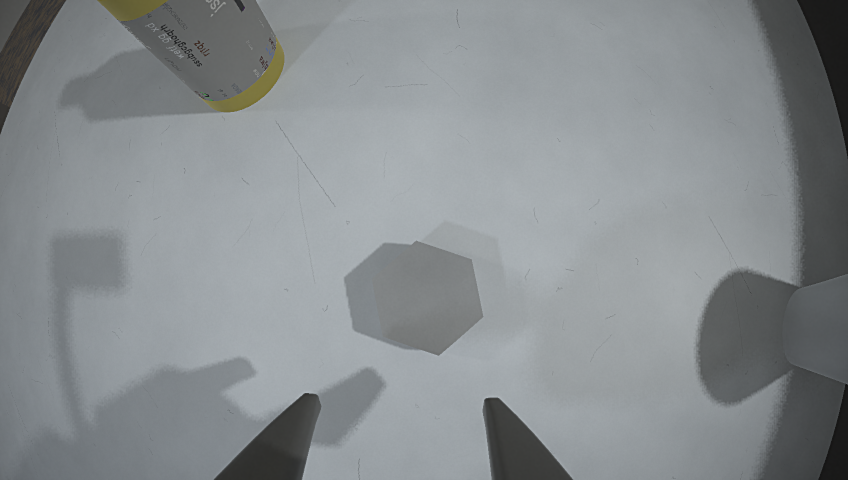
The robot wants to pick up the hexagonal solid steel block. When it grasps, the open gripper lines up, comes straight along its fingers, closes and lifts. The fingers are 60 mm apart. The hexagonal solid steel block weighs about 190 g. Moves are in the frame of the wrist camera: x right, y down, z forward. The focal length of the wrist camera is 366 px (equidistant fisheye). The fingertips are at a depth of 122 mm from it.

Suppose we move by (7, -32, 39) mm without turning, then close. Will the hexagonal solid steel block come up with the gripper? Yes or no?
Yes

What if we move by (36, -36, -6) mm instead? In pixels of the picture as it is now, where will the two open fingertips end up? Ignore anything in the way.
(416, 313) and (590, 308)

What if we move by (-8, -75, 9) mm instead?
(301, 200) and (462, 198)

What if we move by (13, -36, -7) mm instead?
(346, 313) and (530, 313)
